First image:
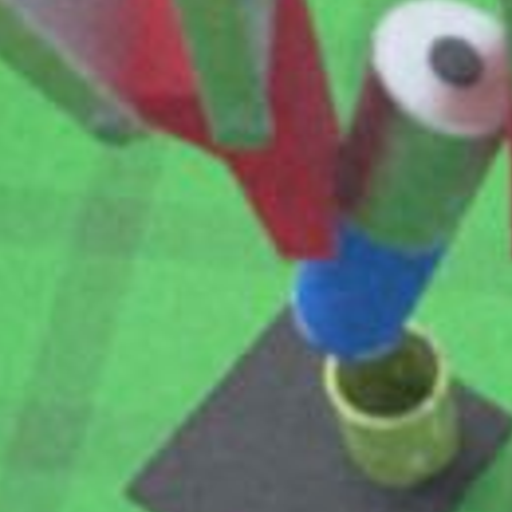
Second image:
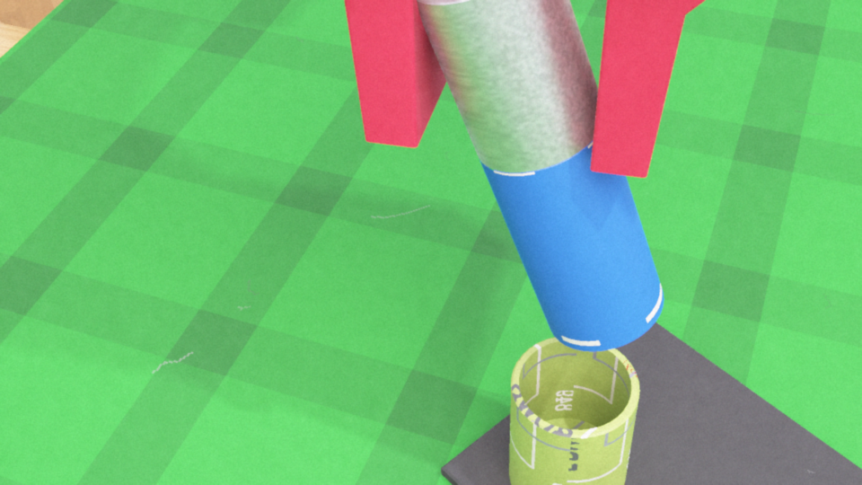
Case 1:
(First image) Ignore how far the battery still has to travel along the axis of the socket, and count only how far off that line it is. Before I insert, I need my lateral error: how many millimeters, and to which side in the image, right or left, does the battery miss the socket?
4.0 mm, left
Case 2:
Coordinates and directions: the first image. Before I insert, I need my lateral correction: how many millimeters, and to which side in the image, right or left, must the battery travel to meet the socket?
4.0 mm, right
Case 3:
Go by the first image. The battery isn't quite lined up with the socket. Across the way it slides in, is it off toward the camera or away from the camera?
away
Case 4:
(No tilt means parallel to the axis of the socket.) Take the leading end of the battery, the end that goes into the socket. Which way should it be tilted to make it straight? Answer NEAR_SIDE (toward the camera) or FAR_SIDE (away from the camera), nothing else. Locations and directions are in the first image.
NEAR_SIDE
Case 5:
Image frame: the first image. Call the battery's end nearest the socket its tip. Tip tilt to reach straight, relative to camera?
7.5° toward the camera.
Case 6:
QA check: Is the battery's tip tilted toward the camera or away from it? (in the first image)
The tip is tilted 7.5° away from the camera.
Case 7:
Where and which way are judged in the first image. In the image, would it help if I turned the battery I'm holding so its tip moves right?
Yes
